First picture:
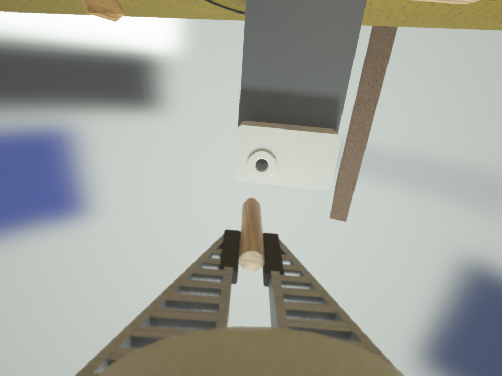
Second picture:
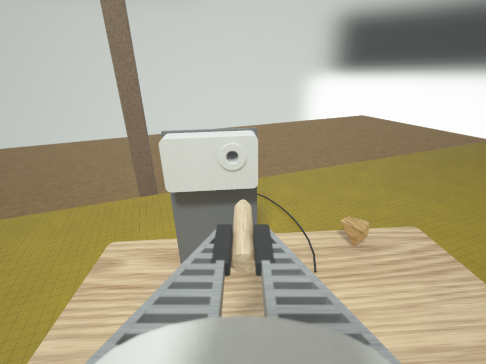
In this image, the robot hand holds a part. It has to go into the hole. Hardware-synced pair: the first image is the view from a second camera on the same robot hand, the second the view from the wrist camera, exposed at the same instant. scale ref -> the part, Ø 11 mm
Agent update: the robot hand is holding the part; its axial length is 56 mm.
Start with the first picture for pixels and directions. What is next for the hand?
Tilt the part's back end 4° to the left, pivoting on its tip. Shift the part 3.7 mm to the right and 4.3 mm away from the viewer. Then guide it straight in.
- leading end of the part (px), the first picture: (251, 202)
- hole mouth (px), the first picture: (261, 165)
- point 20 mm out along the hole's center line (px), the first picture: (260, 172)
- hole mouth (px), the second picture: (232, 157)
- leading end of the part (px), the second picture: (243, 203)
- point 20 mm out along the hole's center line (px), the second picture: (233, 164)
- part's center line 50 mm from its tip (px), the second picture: (243, 254)
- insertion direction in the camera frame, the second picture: [-0.07, -0.39, 0.92]
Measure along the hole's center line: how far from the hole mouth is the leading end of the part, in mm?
Unclear from this far: probably 75 to 101 mm. A closer look would settle it.
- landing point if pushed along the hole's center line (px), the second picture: (236, 161)
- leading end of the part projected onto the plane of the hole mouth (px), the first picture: (258, 160)
